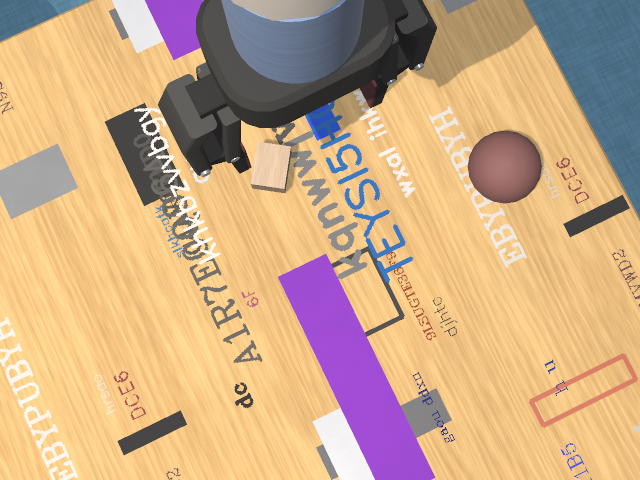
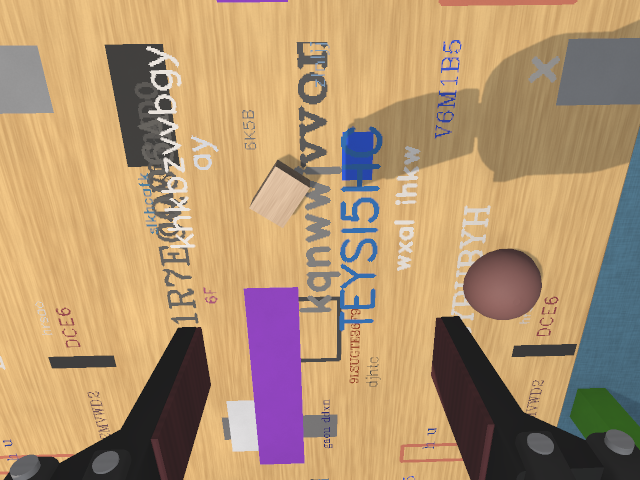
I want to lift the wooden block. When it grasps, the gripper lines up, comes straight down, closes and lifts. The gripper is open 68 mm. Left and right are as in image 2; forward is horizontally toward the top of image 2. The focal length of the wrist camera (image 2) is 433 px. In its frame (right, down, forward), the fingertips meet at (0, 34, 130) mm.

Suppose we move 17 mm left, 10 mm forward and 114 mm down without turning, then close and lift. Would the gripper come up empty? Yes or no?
Yes

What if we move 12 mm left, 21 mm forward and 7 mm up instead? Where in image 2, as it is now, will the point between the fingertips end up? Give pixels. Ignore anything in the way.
(277, 303)

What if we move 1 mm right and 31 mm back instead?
(322, 427)

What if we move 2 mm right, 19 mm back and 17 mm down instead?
(325, 365)

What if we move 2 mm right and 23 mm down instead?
(324, 309)

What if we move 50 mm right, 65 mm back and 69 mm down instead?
(416, 368)

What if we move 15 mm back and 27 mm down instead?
(318, 339)

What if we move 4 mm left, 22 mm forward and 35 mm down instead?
(306, 239)

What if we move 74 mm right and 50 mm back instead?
(531, 464)
